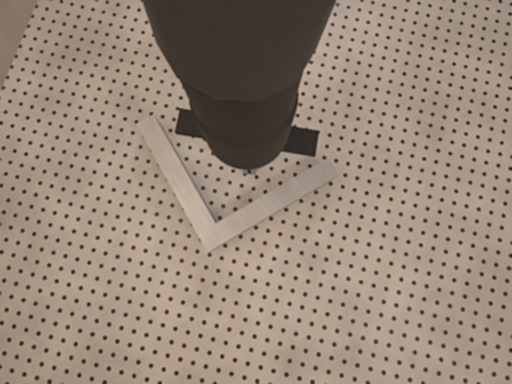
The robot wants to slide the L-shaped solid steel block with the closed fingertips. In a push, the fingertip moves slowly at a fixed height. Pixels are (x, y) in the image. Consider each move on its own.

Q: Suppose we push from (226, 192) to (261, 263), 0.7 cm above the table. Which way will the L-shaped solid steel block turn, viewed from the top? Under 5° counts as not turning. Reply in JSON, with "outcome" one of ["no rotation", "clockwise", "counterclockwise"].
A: {"outcome": "no rotation"}

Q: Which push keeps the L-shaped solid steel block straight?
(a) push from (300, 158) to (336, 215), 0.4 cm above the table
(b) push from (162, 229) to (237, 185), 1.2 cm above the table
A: (b)

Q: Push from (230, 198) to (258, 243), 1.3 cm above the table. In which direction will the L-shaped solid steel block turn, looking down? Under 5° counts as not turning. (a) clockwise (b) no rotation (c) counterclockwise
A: b
